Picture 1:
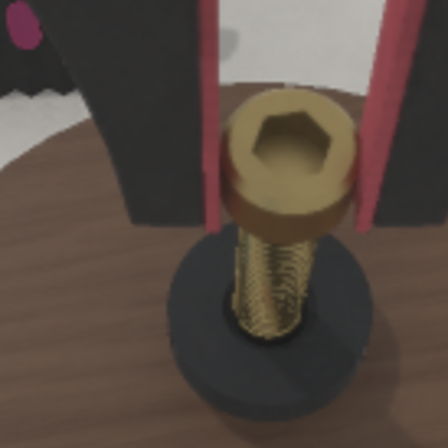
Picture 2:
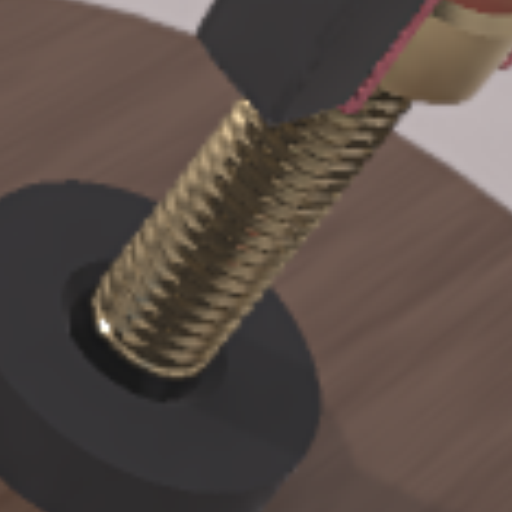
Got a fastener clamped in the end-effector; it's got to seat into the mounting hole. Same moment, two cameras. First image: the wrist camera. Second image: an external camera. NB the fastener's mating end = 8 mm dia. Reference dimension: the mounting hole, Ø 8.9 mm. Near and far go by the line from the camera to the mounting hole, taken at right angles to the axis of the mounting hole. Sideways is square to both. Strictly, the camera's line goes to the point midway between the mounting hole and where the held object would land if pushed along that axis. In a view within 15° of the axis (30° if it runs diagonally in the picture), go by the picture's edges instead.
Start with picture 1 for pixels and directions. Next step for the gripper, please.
It's lined up and straight, so slide it straight in.
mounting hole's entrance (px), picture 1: (270, 307)
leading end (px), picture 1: (267, 307)
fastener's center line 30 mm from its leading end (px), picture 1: (289, 164)
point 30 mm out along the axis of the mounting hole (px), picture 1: (283, 159)
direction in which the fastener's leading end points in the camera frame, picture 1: [-0.03, 0.28, 0.96]
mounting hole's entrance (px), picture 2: (144, 331)
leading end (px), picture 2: (148, 328)
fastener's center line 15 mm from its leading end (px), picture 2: (278, 162)
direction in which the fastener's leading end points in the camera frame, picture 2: [-0.46, 0.67, 0.58]
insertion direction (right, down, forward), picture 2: [-0.43, 0.69, 0.59]
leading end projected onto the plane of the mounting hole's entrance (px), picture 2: (143, 335)
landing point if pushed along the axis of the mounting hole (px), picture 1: (267, 309)
